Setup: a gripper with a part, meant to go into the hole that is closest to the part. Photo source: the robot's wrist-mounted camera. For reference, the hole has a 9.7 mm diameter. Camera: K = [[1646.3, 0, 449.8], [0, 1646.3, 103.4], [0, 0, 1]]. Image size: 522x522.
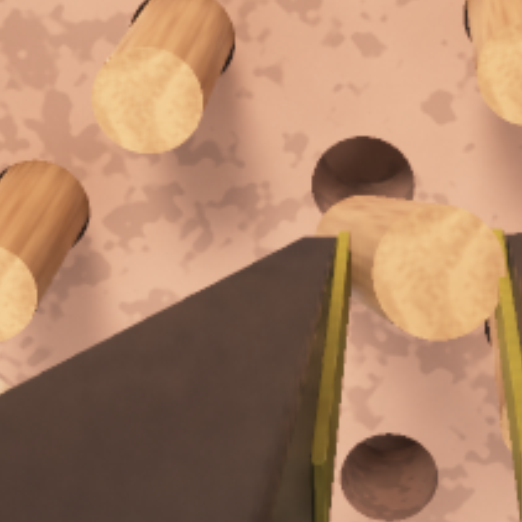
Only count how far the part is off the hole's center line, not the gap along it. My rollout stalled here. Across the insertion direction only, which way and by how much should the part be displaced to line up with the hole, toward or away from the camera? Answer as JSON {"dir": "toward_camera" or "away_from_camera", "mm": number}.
{"dir": "toward_camera", "mm": 0.9}

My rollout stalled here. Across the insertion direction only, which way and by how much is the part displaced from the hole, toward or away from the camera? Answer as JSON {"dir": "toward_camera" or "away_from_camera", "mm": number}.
{"dir": "away_from_camera", "mm": 0.9}

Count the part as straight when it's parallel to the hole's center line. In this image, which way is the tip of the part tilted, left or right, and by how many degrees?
Left, 8 degrees

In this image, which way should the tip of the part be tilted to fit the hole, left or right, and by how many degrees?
Right, 8 degrees

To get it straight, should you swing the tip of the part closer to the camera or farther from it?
closer

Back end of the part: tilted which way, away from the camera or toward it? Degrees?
Toward the camera, 19°
